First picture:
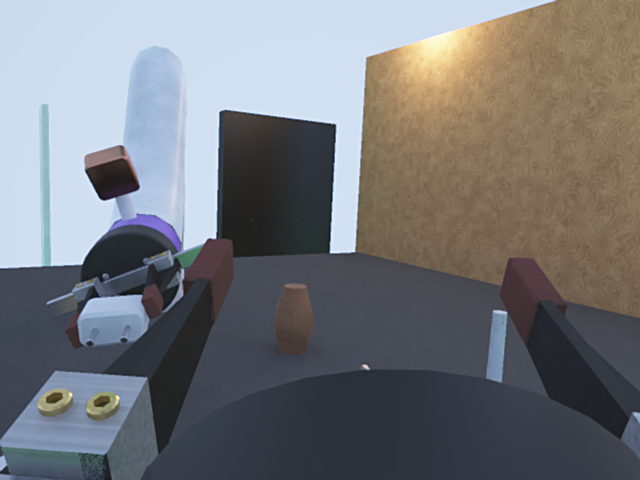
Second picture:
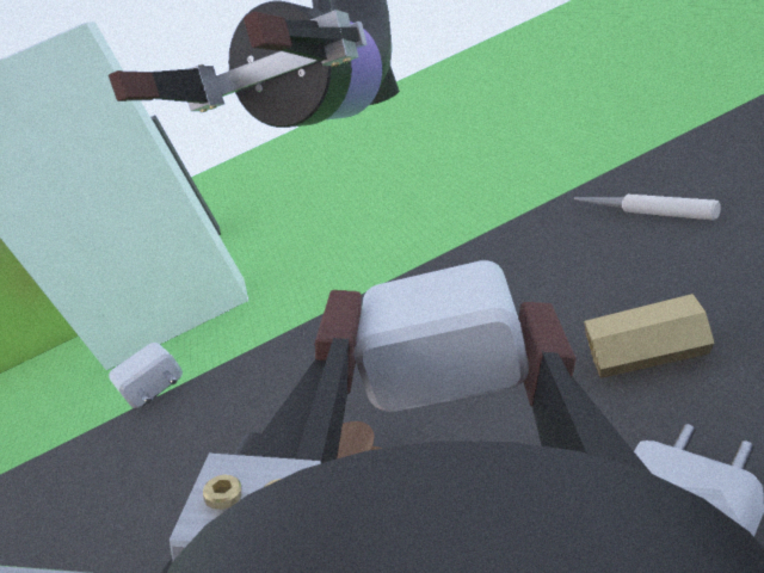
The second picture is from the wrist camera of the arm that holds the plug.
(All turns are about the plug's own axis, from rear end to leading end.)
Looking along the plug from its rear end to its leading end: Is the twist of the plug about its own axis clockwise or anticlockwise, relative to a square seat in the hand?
anticlockwise
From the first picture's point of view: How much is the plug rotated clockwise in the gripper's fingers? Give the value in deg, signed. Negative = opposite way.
18
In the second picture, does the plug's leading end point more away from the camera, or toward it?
away
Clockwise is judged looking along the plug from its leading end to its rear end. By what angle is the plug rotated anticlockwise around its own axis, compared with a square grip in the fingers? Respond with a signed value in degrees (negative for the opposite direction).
-18
